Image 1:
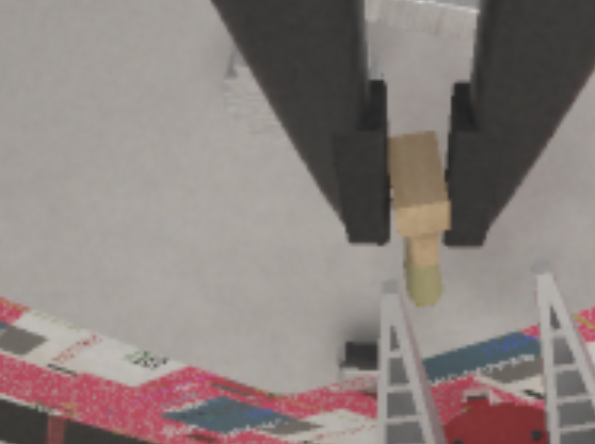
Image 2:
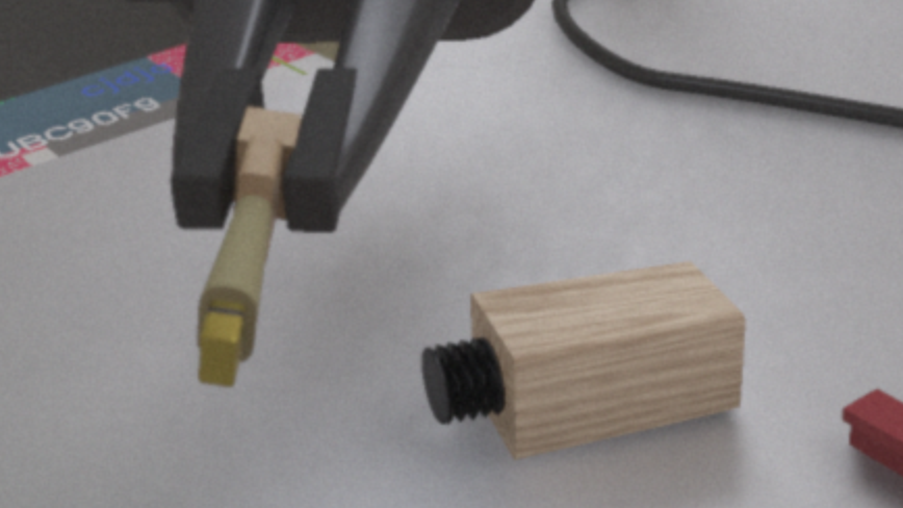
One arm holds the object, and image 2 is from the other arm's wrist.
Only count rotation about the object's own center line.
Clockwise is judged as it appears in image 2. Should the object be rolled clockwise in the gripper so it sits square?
No
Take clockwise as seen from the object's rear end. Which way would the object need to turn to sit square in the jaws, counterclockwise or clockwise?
Clockwise
